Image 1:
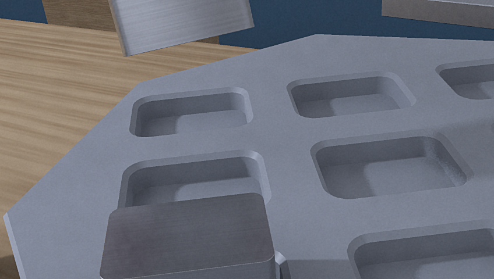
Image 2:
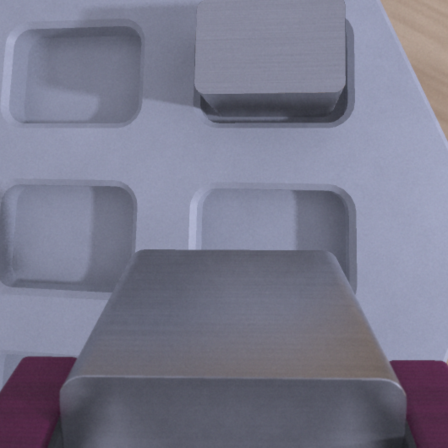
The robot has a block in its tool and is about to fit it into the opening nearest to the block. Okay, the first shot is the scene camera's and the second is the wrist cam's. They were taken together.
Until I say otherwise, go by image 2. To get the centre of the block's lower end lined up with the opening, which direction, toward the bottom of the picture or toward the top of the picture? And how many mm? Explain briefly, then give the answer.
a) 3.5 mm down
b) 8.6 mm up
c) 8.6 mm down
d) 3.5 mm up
Leading end at (233, 313), opening at (270, 245)
Gap along the axis ≈ 50.7 mm
Pushed straight in, it lands at (253, 273)
Its miss has a component of 28.1 px toward the bottom of the picture
Scale that way ≈ 3.25 px/mm
Offset = 28.1 / 3.25 = 8.6 mm
Answer: b

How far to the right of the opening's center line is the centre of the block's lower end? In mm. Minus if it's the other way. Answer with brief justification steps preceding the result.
Leading end at (233, 313), opening at (270, 245)
Gap along the axis ≈ 50.7 mm
Pushed straight in, it lands at (253, 273)
Its miss has a component of 16.8 px to the left
Scale that way ≈ 3.18 px/mm
Offset = 16.8 / 3.18 = 5.3 mm
Answer: -5.3

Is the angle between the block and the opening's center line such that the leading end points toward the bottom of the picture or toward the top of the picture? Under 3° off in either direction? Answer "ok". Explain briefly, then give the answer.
Leading end at (233, 313)
30 mm back along its center line: (232, 437)
If it were straight, that would be at (205, 369)
The difference has a component of 71.2 px toward the bottom of the picture
At about 7.8 px/mm, that's 71.2 / 7.8 = 9.1 mm
Its rear end leans asin(9.1 / 30) = 18° that way, so its leading end points toward the top of the picture
Answer: Up

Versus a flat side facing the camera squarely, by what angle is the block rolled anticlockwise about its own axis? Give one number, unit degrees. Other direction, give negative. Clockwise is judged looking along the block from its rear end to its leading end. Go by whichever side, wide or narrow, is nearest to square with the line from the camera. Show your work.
Across its leading end, its midline runs from (131, 313) to (336, 314)
Square to the camera, that would run from (131, 312) to (335, 315)
So it's rolled about 1° anticlockwise
Answer: 1

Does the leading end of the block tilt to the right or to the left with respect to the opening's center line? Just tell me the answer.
Left

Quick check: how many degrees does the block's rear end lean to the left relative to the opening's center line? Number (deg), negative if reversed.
-7
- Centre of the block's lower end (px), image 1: (190, 39)
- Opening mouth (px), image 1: (193, 183)
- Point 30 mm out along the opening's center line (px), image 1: (183, 109)
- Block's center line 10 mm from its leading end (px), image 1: (182, 9)
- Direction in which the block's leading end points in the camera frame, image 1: [0.22, 0.95, 0.23]
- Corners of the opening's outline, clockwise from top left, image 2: (196, 187), (349, 190), (350, 307), (192, 298)
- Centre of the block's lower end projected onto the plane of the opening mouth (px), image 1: (207, 168)
